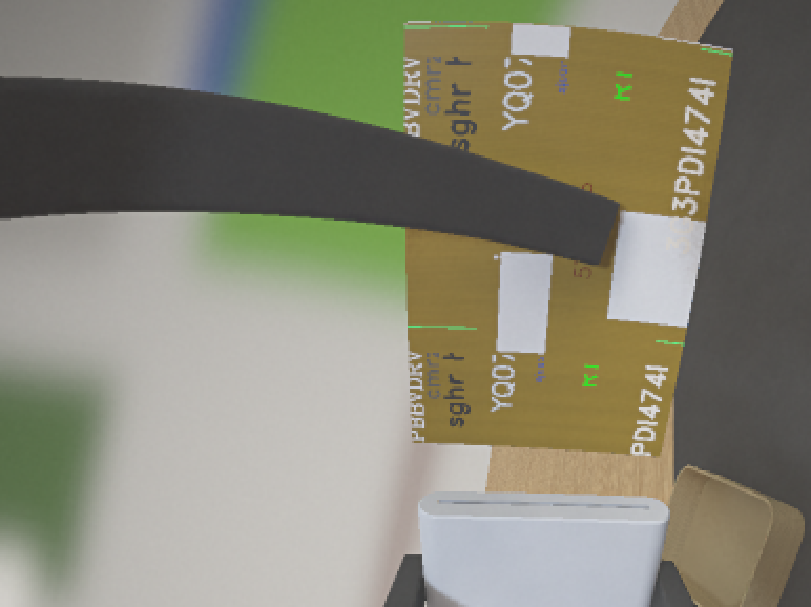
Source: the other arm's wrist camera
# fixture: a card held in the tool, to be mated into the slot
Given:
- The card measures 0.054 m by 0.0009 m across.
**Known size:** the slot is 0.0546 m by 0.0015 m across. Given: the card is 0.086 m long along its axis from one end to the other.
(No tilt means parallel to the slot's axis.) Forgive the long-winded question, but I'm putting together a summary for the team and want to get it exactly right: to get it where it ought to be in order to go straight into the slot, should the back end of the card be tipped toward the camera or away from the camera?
Away
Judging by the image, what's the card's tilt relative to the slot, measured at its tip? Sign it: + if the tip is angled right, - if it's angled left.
-2°
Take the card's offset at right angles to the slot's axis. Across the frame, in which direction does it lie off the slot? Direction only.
left
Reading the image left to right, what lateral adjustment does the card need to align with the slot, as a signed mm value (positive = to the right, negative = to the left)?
+2.6 mm
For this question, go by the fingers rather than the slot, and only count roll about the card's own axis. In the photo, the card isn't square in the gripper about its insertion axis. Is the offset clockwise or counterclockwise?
Clockwise
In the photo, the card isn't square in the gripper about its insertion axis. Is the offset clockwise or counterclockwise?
Clockwise
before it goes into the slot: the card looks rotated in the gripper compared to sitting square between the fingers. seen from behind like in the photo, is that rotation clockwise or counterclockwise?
clockwise
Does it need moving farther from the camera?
Yes.
